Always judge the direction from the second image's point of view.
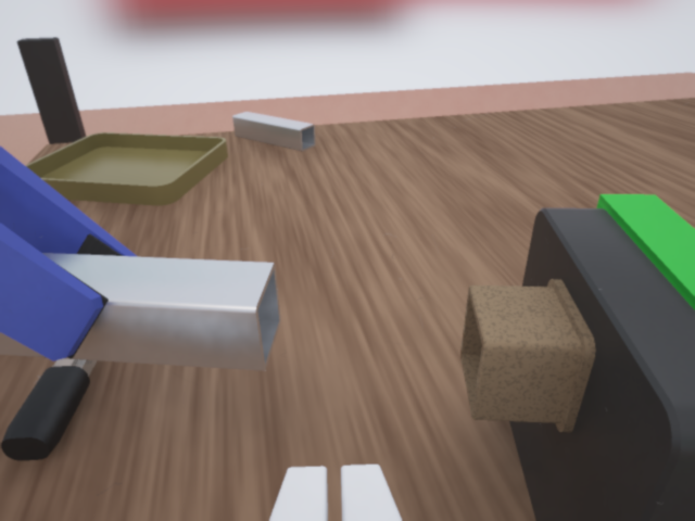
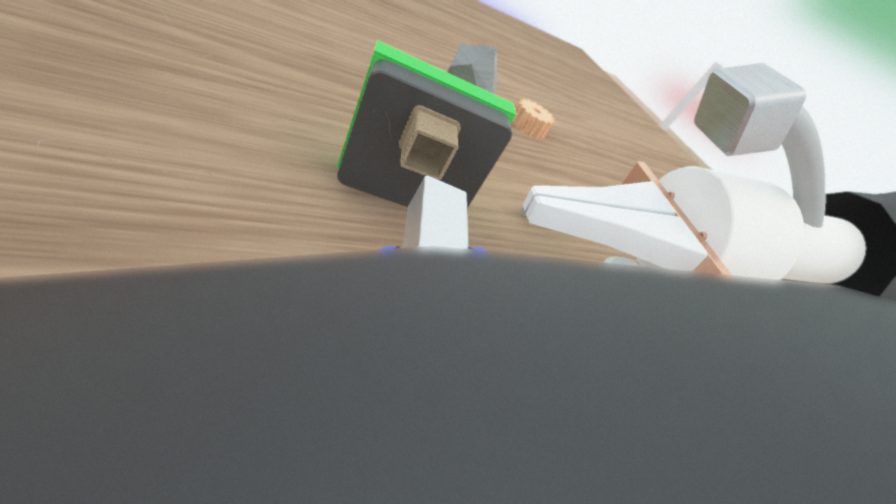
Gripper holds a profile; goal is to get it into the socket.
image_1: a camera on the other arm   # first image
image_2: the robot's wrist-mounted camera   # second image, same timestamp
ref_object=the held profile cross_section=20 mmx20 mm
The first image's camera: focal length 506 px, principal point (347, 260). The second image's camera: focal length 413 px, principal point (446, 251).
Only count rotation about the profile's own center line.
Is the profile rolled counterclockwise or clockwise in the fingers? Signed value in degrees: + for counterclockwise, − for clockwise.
-25

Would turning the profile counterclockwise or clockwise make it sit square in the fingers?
Counterclockwise
